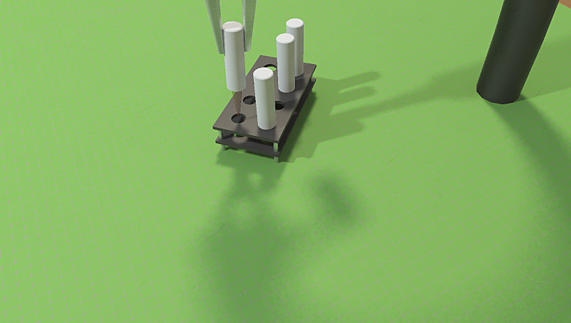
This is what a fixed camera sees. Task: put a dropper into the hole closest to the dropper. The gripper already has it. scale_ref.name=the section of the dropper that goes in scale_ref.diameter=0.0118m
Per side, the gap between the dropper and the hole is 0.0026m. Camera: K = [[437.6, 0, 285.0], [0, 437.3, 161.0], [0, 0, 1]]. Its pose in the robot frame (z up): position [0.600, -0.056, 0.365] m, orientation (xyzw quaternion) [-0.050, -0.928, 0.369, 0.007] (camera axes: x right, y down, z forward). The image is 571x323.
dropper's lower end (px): [238, 116]
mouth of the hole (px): [238, 118]
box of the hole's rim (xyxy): [231, 113, 246, 123]
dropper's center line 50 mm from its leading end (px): [236, 78]
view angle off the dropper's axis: 52°
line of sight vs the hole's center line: 49°
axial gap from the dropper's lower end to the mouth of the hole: 6.2 mm
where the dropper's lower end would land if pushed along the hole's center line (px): [239, 120]
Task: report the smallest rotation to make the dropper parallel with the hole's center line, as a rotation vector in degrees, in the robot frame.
[-2, 3, 0]
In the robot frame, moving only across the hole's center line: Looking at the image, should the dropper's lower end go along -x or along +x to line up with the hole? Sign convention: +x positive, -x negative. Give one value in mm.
+0.5
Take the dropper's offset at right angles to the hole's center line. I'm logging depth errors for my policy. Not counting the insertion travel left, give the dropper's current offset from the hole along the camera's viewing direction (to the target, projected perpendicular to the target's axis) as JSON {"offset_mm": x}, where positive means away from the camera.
{"offset_mm": -4.2}
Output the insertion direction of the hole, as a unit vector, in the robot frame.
[0.00, 0.00, -1.00]
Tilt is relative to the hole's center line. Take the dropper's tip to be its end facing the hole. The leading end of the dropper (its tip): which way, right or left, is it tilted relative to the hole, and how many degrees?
Left, 3°
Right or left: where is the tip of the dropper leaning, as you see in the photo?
left
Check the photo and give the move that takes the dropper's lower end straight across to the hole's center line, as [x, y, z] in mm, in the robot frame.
[0.5, -4.2, 0.0]
